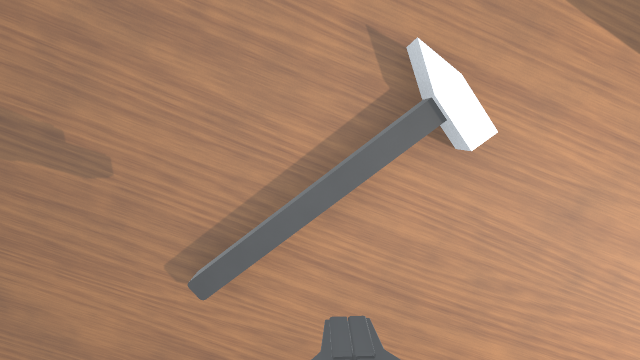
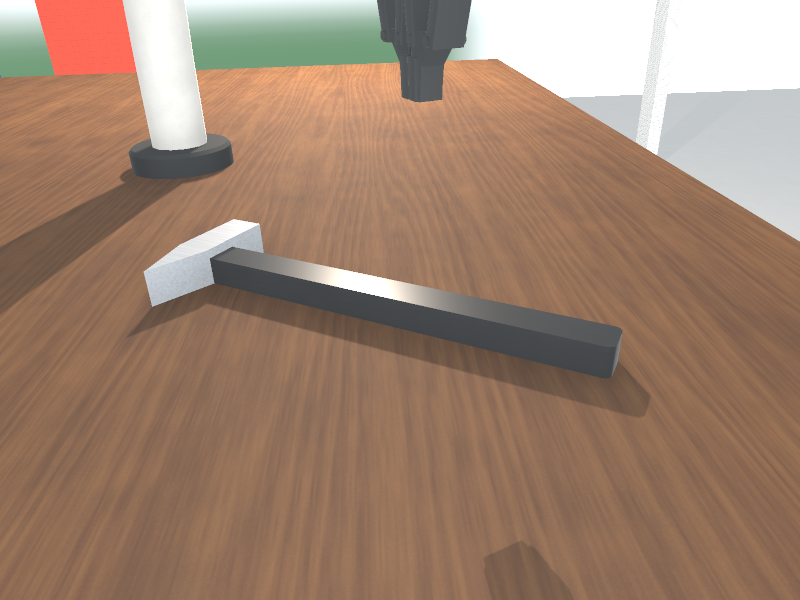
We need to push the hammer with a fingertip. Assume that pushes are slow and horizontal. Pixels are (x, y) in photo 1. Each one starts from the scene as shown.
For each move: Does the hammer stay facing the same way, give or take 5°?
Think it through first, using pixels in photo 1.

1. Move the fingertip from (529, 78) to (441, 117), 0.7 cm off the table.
Center of mass: (427, 119)
Looking along the push, its line passes 0.3 cm left of the center of mass.
That leaves almost no lever to turn it.
Answer: Yes.

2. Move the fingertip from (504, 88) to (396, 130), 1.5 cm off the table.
Center of mass: (427, 119)
Looking along the push, its line passes 0.1 cm right of the center of mass.
That leaves almost no lever to turn it.
Answer: Yes.

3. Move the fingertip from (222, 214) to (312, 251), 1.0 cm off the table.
Center of mass: (427, 119)
Looking along the push, its line passes 11.9 cm right of the center of mass.
Pushing on the right turns it counterclockwise.
Answer: No.

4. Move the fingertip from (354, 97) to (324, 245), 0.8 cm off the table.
Center of mass: (427, 119)
Looking along the push, its line passes 5.2 cm right of the center of mass.
Pushing on the right turns it counterclockwise.
Answer: No.

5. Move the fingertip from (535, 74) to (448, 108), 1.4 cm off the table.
Center of mass: (427, 119)
Looking along the push, its line passes 0.3 cm right of the center of mass.
That leaves almost no lever to turn it.
Answer: Yes.
